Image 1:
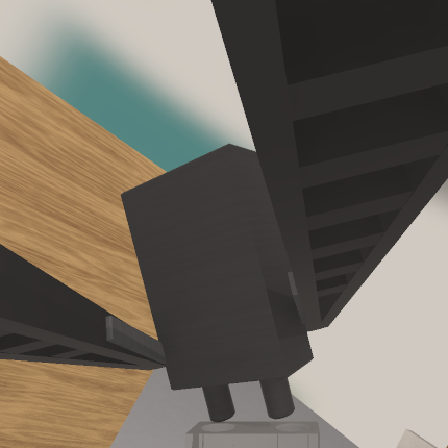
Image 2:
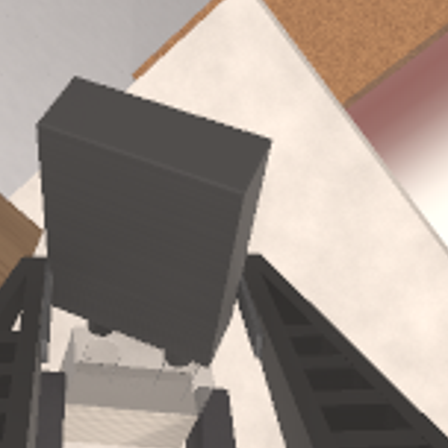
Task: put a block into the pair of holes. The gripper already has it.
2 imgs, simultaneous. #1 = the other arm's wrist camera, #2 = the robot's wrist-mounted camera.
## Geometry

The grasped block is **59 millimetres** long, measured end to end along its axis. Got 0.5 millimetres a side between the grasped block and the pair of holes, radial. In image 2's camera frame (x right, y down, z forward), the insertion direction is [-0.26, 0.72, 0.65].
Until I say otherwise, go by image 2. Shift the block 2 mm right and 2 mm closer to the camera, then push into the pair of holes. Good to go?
Not yet. Swing the block's tail end 10° right and 13° farther from the camera, pivoting on its tip. Turn it 28° counterclockwise, as seen from its tail end. Then make that move, and slide it straight in.
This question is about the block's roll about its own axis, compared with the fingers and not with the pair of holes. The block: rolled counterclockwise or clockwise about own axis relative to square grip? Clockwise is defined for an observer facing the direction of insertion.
Clockwise
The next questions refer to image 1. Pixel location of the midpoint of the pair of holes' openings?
[255, 427]
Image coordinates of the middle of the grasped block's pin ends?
[251, 416]
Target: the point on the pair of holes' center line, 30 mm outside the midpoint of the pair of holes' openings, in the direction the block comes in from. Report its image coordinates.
[257, 299]
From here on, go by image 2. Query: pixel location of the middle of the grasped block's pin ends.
[139, 340]
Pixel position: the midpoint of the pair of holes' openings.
[144, 355]
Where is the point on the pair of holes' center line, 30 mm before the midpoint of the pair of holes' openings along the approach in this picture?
[187, 253]
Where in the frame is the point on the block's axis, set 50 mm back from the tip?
[151, 173]
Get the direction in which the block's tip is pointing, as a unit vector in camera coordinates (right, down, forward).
[-0.03, 0.63, 0.78]
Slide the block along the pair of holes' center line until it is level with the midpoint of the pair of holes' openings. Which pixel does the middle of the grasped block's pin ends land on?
[137, 346]
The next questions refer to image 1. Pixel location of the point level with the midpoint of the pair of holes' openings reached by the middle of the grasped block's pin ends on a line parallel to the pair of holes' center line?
[251, 425]
